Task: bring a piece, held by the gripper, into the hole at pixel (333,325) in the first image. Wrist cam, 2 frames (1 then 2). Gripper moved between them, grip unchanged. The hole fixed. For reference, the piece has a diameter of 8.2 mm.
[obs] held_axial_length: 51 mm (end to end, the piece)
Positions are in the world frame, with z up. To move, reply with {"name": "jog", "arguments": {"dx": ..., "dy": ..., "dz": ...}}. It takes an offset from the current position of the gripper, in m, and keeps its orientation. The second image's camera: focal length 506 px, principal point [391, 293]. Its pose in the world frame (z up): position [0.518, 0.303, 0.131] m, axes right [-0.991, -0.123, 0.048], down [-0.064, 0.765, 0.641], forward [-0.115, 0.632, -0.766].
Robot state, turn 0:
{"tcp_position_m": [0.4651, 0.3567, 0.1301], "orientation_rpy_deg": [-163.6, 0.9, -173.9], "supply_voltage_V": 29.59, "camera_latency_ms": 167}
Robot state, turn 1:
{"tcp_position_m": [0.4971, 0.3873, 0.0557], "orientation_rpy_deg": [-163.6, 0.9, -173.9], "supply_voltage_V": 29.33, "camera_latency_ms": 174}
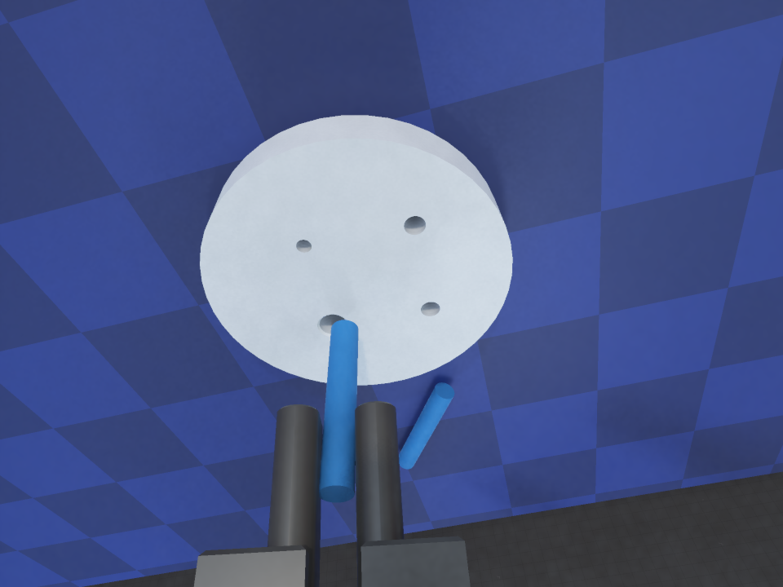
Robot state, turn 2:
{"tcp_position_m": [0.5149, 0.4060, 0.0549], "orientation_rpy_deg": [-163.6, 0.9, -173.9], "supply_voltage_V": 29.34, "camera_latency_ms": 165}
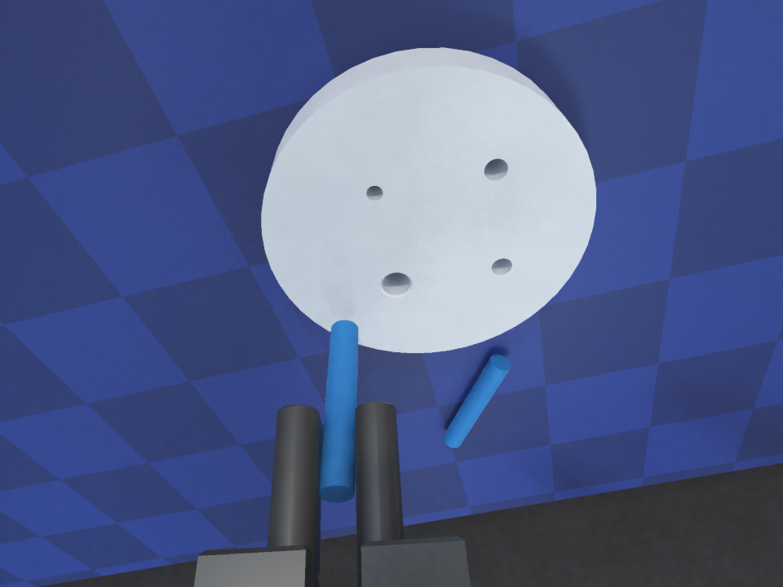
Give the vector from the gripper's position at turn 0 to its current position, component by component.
[0.0498, 0.0493, -0.0752]

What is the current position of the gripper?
[0.5149, 0.4060, 0.0549]
